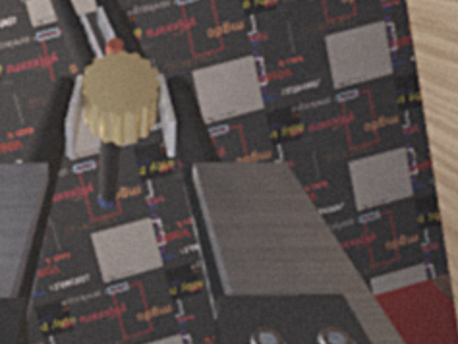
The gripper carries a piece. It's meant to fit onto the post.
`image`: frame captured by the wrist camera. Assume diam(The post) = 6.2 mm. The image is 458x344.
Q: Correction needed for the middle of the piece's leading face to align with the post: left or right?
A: left
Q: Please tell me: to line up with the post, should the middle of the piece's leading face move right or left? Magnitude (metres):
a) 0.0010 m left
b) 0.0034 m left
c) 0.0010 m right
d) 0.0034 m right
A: b
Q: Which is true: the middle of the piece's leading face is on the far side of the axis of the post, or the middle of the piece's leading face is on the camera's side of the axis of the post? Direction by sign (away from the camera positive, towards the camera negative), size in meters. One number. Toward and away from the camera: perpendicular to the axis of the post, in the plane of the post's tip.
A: -0.0289
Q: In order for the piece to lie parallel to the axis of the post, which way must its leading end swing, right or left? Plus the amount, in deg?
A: 2° left
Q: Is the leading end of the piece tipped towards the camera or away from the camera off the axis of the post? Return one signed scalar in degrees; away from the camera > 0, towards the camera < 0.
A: -3
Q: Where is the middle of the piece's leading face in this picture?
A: (121,111)
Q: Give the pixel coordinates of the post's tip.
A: (115,43)
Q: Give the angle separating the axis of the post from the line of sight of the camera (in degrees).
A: 38
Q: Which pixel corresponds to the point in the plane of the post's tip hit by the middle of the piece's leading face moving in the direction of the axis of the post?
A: (120,113)
